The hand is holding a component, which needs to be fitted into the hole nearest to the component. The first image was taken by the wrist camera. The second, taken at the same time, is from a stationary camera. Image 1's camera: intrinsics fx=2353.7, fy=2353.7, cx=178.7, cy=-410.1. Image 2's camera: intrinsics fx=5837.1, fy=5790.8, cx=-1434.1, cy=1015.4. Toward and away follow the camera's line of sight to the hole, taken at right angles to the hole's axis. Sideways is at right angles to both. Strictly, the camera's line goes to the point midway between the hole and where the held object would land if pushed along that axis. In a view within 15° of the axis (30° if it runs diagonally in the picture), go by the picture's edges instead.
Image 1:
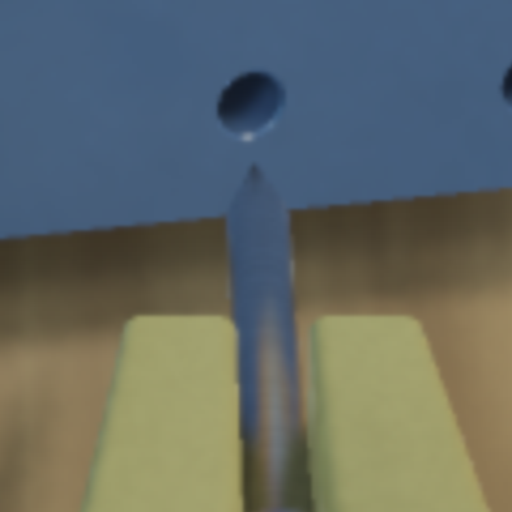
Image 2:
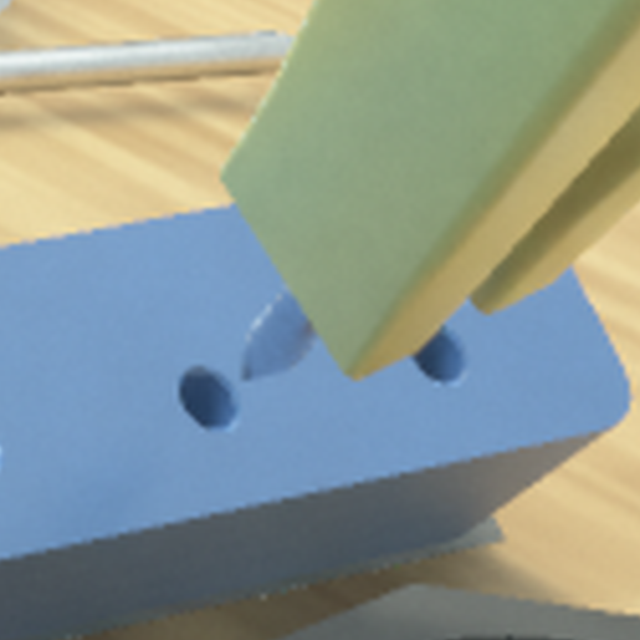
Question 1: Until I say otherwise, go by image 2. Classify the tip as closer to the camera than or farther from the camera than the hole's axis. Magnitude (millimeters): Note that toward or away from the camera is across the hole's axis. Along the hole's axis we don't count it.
Closer, 3 mm
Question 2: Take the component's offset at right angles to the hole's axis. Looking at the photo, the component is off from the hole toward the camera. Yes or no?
Yes
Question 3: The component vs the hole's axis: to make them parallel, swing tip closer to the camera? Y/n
Yes
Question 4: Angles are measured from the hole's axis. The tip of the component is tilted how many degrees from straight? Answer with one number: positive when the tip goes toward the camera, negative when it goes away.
-21°
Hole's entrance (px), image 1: x=250, y=105
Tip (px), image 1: x=255, y=167
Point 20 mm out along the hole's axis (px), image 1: x=368, y=244
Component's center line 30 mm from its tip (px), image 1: x=270, y=428
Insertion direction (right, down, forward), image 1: [-0.37, -0.28, 0.88]
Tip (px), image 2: x=246, y=377
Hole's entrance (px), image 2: x=210, y=399
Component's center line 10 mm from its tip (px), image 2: x=288, y=329
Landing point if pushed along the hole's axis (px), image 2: x=194, y=418
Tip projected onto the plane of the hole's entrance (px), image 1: x=219, y=123
